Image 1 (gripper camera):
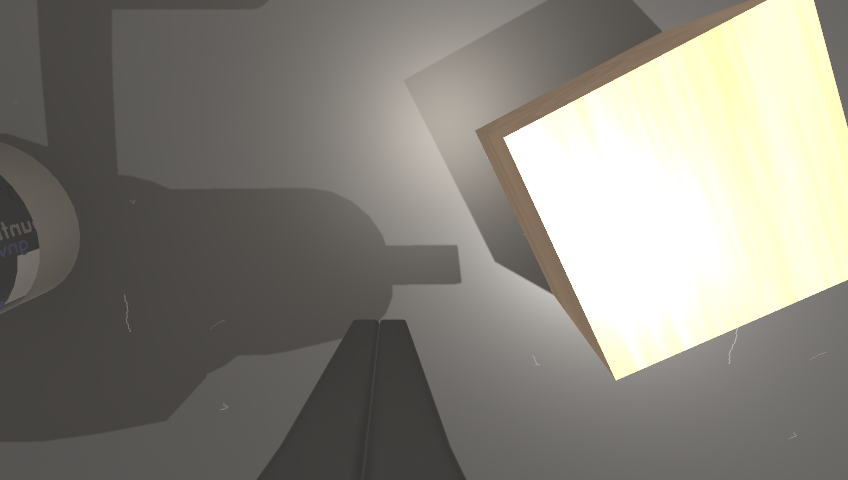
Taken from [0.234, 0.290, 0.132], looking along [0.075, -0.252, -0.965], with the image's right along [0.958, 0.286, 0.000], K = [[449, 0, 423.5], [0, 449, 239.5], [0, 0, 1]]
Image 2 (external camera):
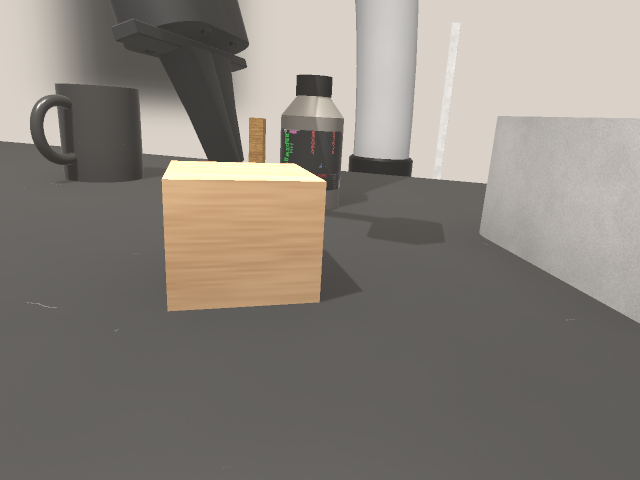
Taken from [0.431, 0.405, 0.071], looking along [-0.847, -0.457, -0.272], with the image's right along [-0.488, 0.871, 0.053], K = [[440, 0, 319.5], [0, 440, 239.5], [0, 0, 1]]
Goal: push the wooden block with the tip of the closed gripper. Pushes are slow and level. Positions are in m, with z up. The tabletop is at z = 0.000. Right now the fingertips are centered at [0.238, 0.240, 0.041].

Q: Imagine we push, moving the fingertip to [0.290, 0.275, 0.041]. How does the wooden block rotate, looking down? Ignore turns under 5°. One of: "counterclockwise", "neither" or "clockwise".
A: counterclockwise

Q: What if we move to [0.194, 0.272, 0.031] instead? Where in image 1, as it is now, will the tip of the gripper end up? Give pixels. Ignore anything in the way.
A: [228, 146]

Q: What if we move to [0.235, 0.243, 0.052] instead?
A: [363, 354]

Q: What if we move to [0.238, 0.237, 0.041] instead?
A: [377, 357]

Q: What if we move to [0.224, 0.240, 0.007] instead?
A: [343, 274]
